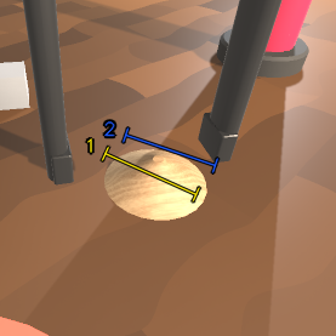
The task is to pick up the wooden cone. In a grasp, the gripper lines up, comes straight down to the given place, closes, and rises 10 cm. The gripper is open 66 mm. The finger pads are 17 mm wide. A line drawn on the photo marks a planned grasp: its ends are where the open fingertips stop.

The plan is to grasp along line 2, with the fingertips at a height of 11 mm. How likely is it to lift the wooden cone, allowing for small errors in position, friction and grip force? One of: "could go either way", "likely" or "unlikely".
unlikely
